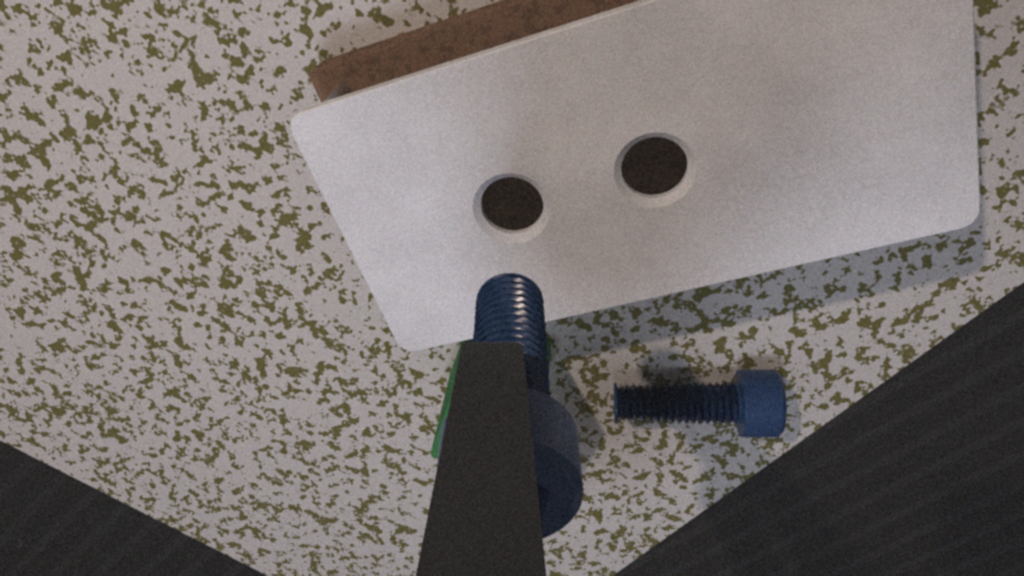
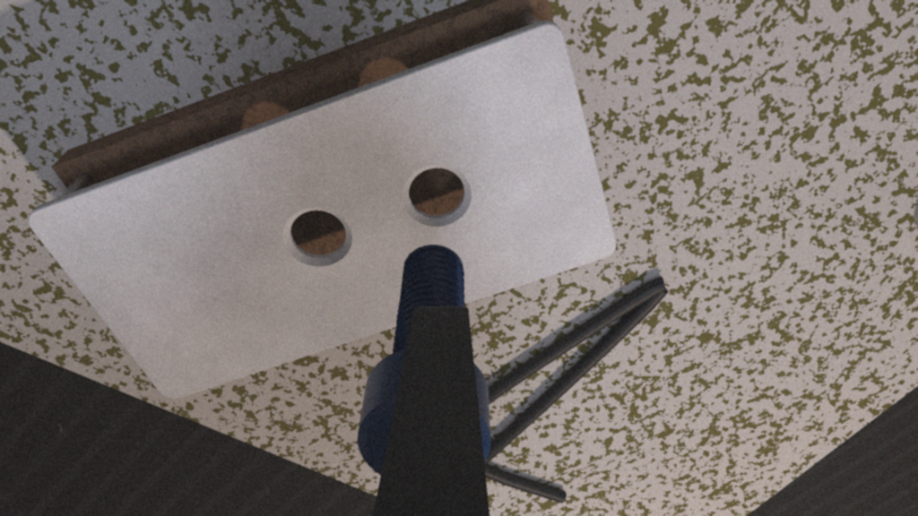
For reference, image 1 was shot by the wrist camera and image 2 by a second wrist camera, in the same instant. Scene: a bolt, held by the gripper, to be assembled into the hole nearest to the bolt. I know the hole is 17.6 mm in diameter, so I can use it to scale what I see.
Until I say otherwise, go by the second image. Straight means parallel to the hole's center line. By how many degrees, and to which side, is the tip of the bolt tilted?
5° to the right
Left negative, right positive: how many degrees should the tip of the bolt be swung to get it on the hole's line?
-5°
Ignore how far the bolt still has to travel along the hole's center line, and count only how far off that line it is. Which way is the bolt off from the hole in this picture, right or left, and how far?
Left, 3 mm
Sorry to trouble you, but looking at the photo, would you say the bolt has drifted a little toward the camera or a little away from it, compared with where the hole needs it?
toward
